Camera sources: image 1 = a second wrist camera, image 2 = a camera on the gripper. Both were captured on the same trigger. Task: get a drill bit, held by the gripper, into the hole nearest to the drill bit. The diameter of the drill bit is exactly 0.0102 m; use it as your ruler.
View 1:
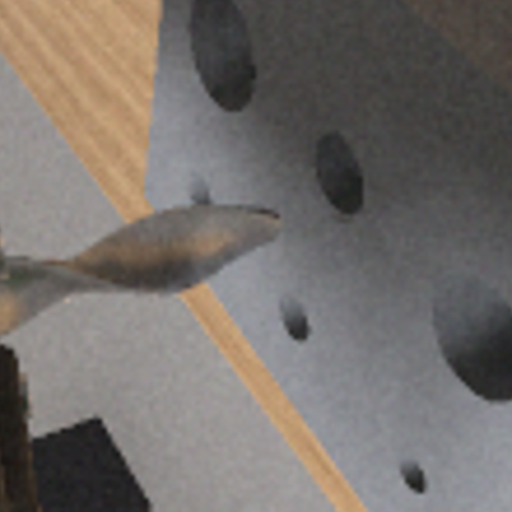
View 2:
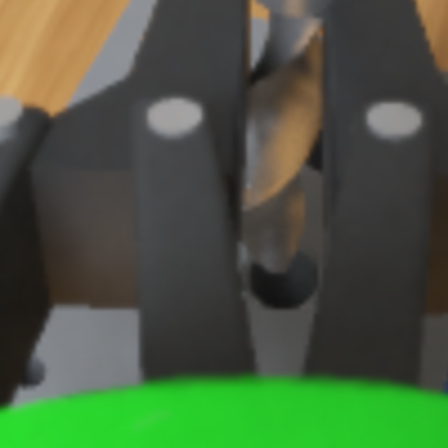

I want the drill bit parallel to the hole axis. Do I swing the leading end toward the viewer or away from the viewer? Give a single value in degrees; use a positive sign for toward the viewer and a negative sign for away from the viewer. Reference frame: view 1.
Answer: 1.8
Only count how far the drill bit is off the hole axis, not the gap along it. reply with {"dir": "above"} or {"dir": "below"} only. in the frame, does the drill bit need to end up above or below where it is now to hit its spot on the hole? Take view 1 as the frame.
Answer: {"dir": "above"}
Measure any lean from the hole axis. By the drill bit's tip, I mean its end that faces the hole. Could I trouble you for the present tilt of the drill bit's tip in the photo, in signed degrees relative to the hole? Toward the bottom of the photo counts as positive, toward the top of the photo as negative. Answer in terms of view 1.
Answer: +3.4°
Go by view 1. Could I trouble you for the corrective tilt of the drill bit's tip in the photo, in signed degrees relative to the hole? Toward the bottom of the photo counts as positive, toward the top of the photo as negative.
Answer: -3.4°
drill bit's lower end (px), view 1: (261, 228)
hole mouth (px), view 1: (332, 175)
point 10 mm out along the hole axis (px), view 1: (260, 199)
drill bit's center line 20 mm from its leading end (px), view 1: (110, 267)
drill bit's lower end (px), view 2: (263, 246)
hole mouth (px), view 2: (283, 274)
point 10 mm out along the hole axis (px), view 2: (284, 239)
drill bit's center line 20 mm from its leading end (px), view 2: (273, 163)
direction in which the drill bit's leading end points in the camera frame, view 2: [-0.07, 0.65, 0.76]
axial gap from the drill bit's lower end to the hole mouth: 11.0 mm
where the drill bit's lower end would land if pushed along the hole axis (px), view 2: (263, 284)
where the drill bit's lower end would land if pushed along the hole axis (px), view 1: (341, 201)
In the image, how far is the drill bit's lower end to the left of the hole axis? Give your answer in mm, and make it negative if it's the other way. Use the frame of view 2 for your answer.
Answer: 2.9
